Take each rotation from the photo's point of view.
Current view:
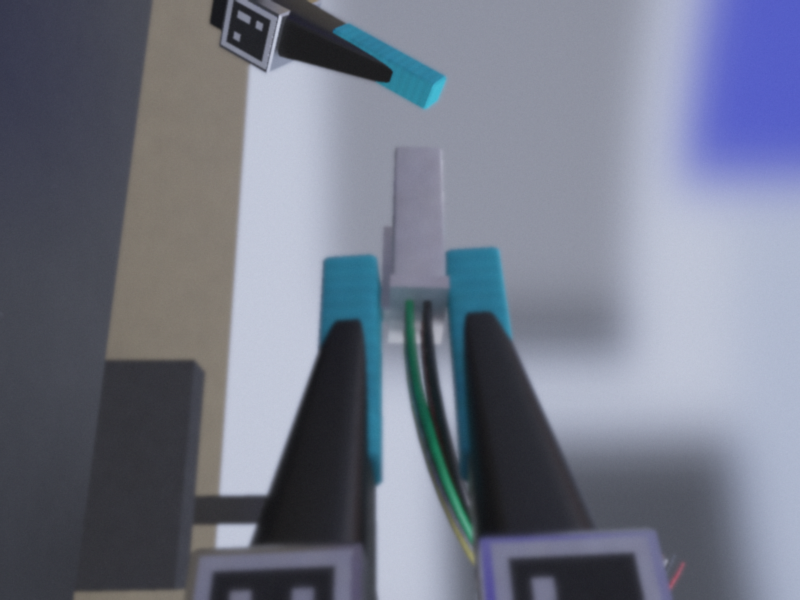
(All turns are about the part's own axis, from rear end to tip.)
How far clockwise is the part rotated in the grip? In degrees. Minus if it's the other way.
6

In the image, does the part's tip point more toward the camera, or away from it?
Away
